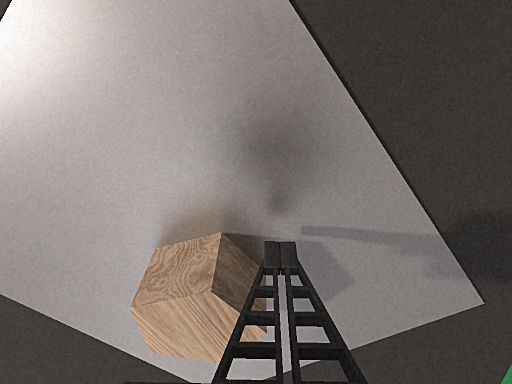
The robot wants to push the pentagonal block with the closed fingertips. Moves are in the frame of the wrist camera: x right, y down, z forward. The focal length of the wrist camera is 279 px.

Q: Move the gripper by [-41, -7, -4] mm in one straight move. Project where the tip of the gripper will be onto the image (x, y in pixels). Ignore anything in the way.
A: [204, 233]

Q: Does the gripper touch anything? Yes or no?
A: No
